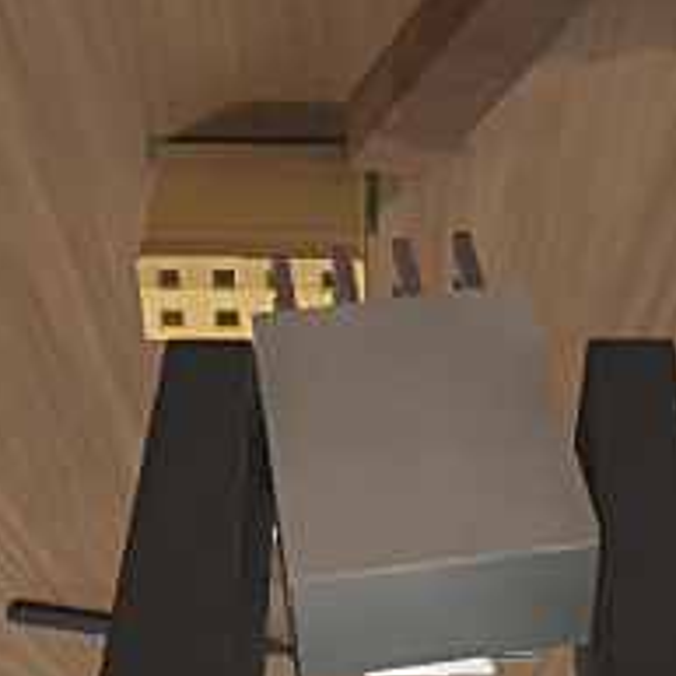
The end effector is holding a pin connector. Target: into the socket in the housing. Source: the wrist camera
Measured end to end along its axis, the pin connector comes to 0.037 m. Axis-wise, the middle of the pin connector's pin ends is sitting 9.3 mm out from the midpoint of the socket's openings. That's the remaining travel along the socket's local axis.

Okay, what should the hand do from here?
Tilt the pin connector's rear end 9 degrees left and 3 degrees to the far side, pivoting on its tip. Shift the pin connector 10.2 mm left and 13.1 mm to the far side. Then push it straight in.
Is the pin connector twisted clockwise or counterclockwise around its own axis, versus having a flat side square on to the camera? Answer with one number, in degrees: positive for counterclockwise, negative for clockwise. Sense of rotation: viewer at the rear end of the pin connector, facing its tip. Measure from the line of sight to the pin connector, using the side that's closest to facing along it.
-8
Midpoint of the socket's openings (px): (252, 300)
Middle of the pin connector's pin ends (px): (370, 271)
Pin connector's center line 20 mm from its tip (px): (408, 439)
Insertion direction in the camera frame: [0.00, -0.69, 0.72]
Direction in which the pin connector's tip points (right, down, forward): [-0.16, -0.66, 0.73]
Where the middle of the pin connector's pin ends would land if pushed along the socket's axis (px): (372, 200)
